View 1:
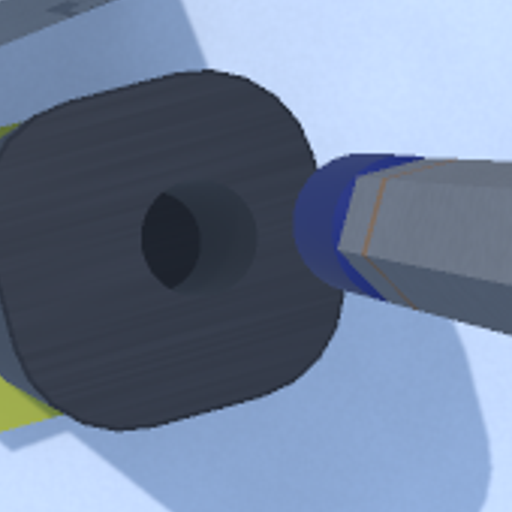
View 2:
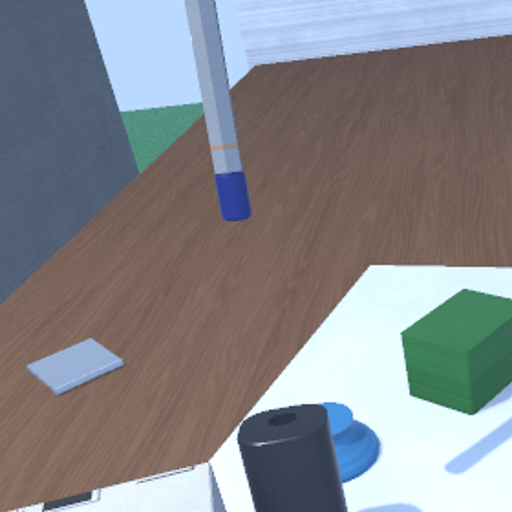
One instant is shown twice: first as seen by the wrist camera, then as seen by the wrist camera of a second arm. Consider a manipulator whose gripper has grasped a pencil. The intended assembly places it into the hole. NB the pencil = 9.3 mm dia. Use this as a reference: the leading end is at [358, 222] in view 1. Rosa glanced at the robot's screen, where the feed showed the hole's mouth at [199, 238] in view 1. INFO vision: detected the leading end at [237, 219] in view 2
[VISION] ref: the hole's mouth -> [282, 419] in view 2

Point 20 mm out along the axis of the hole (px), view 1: [232, 235]
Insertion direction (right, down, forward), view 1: [-0.15, -0.01, 0.99]
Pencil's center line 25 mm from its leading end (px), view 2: [223, 135]
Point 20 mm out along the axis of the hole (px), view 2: [270, 364]
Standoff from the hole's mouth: 68.2 mm
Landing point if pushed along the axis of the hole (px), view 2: [282, 417]
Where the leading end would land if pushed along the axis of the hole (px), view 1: [213, 235]
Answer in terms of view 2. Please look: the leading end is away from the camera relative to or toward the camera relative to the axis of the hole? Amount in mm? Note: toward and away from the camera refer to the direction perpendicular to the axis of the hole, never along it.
1.3 mm away
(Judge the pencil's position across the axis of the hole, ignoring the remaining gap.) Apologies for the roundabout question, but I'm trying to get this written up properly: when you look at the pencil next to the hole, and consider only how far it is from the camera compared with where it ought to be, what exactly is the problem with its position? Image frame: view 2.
It's too far from the camera
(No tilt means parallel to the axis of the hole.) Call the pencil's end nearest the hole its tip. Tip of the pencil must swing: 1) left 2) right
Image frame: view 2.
2
